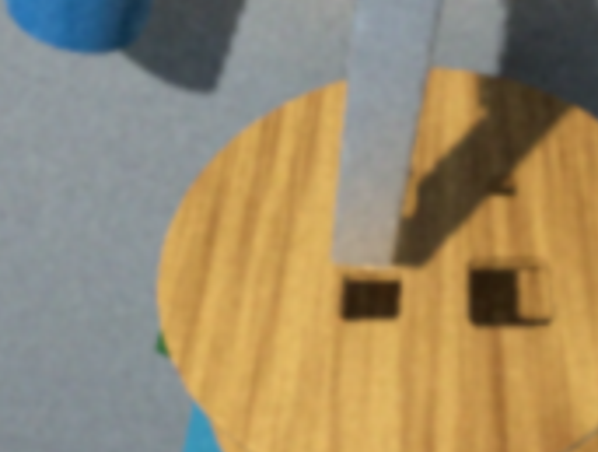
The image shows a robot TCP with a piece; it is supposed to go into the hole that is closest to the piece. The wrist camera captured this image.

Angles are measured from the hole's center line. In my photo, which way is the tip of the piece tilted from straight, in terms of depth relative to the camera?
Away from the camera

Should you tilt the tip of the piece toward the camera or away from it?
toward

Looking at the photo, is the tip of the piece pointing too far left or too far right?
It's pointing too far left.

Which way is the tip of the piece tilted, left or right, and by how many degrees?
Left, 11 degrees

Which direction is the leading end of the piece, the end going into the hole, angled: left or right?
left
